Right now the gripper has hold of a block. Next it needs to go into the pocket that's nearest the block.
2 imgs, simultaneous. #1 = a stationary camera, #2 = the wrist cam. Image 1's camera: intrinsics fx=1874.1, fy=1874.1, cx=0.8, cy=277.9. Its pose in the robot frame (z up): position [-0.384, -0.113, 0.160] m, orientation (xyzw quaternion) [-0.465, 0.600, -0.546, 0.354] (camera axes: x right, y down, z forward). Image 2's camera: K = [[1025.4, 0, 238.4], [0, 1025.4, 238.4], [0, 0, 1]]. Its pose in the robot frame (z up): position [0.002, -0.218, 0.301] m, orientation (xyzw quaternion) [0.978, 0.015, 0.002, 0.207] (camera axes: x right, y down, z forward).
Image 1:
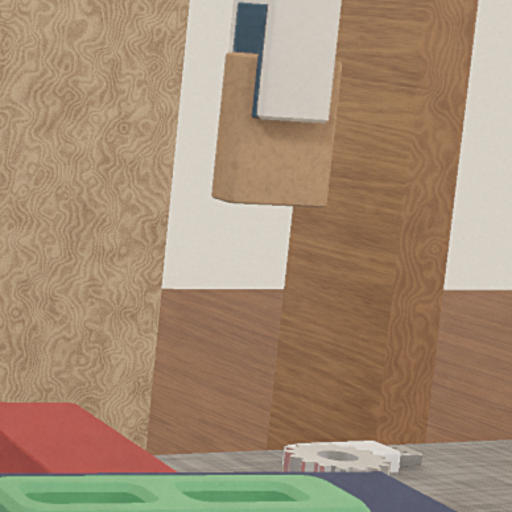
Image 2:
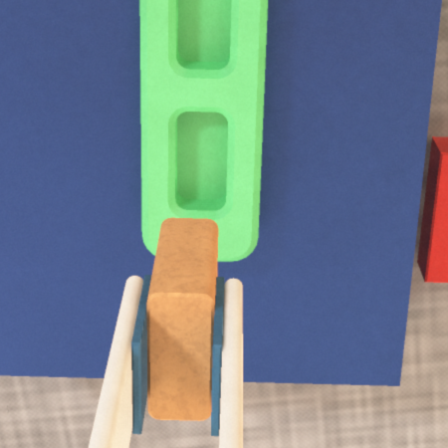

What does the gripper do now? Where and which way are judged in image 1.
It's lined up and straight, so guide it straight in.
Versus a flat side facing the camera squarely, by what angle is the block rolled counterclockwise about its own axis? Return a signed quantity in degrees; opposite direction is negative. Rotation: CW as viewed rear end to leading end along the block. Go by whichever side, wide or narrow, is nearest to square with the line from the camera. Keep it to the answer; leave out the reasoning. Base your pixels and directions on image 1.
27
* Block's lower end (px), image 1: (268, 202)
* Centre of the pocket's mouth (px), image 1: (241, 491)
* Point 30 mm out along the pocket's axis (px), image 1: (254, 364)
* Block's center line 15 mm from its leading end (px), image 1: (275, 136)
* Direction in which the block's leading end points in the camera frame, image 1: [-0.08, 0.98, 0.15]
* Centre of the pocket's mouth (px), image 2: (201, 164)
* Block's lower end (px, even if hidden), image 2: (189, 275)
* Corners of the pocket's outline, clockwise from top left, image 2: (175, 113), (228, 114), (225, 213), (174, 212)
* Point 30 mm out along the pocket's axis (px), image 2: (196, 208)
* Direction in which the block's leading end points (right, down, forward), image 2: [0.00, -0.41, 0.91]
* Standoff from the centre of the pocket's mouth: 6.73 cm
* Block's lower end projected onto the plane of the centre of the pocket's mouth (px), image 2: (201, 161)
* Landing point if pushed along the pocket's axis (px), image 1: (238, 491)
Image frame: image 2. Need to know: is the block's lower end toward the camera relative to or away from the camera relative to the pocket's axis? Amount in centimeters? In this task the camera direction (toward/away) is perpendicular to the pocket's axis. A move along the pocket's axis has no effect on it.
Toward, 0.09 cm
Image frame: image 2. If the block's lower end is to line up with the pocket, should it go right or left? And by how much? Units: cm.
Right, 0.01 cm
